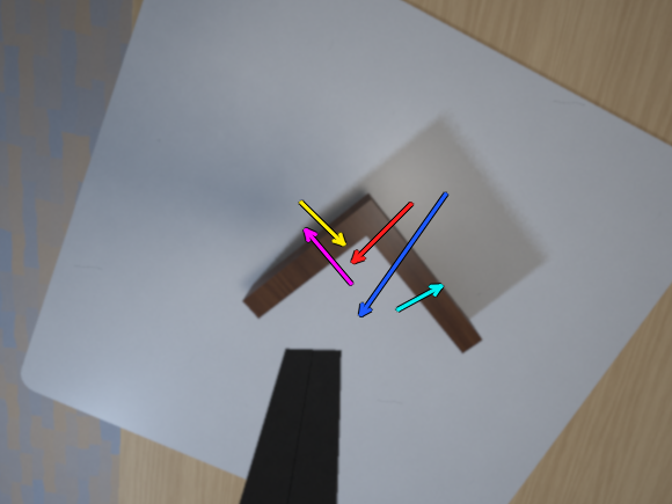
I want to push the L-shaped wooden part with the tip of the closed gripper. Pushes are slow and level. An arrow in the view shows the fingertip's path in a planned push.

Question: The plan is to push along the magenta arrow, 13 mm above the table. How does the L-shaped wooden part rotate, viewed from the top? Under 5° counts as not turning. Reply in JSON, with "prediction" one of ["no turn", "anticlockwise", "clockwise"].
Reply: {"prediction": "clockwise"}
